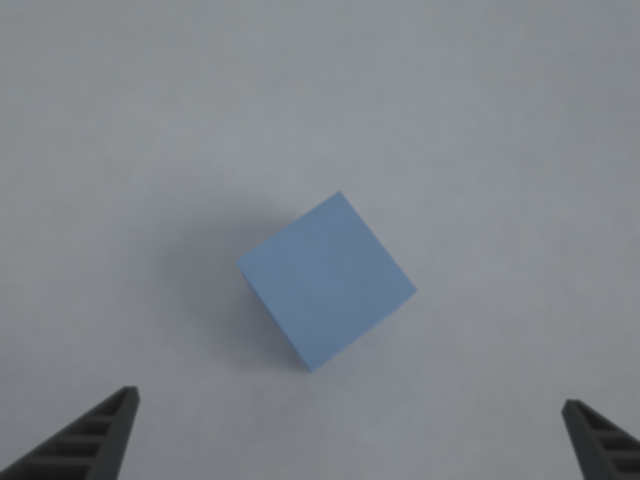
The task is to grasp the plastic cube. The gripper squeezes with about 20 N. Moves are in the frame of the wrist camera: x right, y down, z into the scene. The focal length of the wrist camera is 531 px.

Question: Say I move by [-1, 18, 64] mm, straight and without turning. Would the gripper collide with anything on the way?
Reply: Yes
